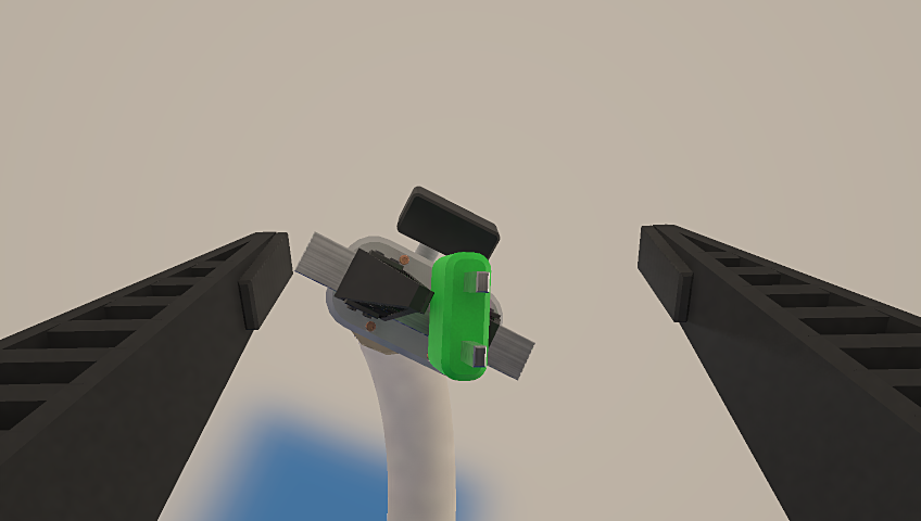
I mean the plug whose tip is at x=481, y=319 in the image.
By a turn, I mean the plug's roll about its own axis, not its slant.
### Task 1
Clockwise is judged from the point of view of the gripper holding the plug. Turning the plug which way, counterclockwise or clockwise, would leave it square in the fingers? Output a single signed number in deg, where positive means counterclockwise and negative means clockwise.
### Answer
24
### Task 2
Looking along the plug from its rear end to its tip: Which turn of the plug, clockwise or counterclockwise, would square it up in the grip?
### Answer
Counterclockwise
